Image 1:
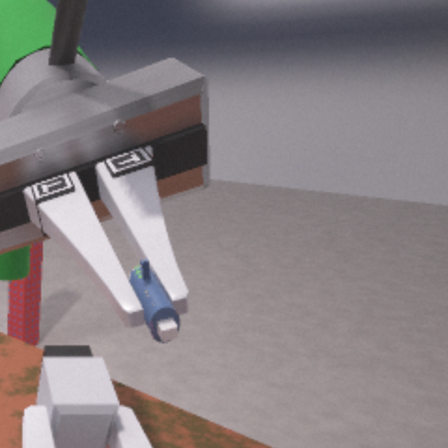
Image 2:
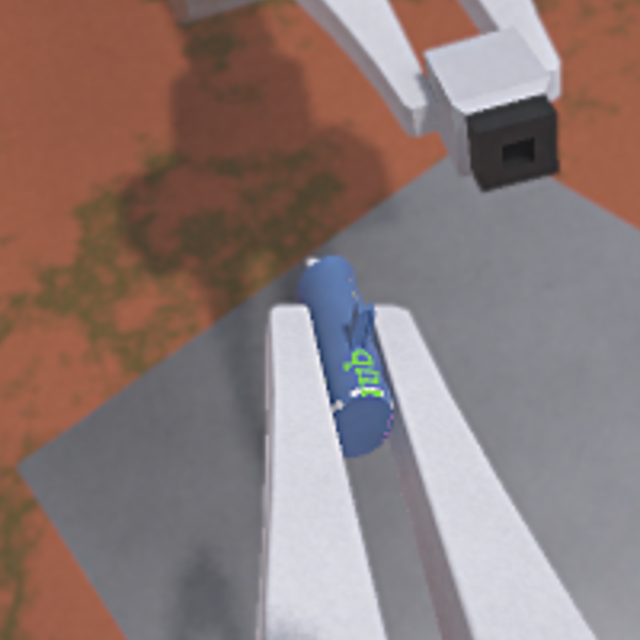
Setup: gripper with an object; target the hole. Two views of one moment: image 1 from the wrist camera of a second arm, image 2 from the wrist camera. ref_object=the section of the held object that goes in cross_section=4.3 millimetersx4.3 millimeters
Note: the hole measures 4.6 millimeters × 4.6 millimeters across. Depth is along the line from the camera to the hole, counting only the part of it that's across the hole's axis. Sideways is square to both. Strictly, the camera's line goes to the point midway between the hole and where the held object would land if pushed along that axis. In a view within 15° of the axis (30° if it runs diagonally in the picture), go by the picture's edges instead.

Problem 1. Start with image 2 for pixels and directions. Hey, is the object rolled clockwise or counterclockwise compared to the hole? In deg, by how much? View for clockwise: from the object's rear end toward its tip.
Can't tell exactly from this view: somewhere between 48 degrees clockwise and 16 degrees clockwise. A closer look or another angle would help.
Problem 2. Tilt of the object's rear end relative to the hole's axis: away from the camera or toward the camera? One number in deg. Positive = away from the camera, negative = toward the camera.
0
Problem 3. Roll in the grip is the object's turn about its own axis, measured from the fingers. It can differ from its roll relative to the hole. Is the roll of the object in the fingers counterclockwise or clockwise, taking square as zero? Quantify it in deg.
Hard to tell from this view: probably between 17 degrees clockwise and 15 degrees counterclockwise. A closer look or another angle would help.
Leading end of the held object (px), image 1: x=169, y=334
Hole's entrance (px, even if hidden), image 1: x=63, y=363
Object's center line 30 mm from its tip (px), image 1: x=140, y=281
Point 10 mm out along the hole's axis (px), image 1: x=57, y=340
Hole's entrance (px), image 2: x=518, y=154
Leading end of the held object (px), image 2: x=320, y=269
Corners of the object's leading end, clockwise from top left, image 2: x=308, y=258, x=337, y=258, x=332, y=280, x=303, y=280
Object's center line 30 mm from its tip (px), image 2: x=360, y=427
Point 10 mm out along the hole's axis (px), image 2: x=541, y=192
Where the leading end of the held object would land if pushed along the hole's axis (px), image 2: x=305, y=212
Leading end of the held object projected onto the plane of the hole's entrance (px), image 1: x=186, y=365
